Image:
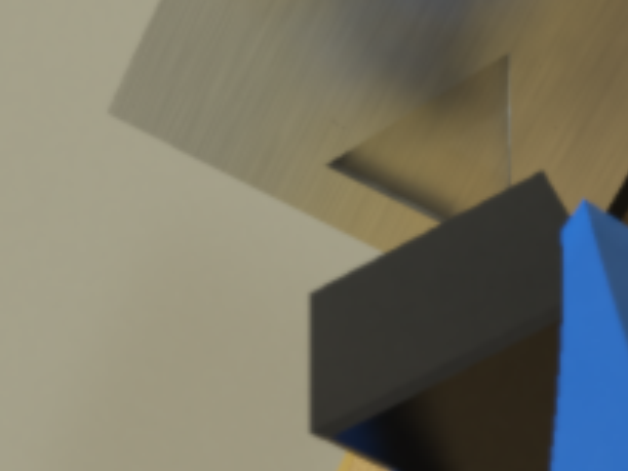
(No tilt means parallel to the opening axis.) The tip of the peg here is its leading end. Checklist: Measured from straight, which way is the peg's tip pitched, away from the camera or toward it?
The tip is pitched 2° toward the camera.
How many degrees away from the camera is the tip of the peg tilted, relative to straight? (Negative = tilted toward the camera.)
-2°
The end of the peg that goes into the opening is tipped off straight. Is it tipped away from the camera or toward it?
toward
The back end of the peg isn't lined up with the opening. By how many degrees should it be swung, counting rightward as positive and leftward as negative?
-4°
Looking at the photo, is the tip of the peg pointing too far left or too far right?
It's pointing too far left.
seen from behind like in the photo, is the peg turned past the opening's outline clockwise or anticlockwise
clockwise
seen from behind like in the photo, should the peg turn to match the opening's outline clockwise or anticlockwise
anticlockwise
